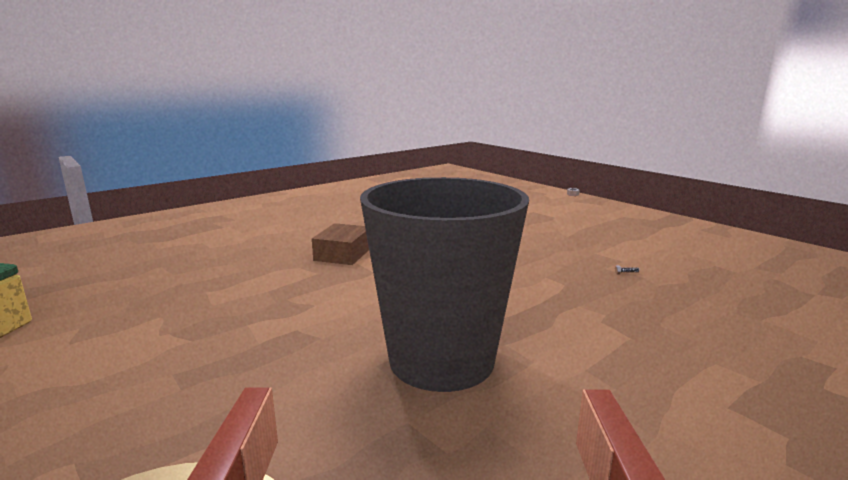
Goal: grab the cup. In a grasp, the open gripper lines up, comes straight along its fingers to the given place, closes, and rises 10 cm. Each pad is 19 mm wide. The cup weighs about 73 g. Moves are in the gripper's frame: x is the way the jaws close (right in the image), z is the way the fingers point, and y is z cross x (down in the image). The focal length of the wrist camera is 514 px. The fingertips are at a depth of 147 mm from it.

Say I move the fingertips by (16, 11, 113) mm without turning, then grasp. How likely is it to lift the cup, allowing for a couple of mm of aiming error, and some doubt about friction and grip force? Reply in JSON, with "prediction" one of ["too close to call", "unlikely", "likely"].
{"prediction": "too close to call"}
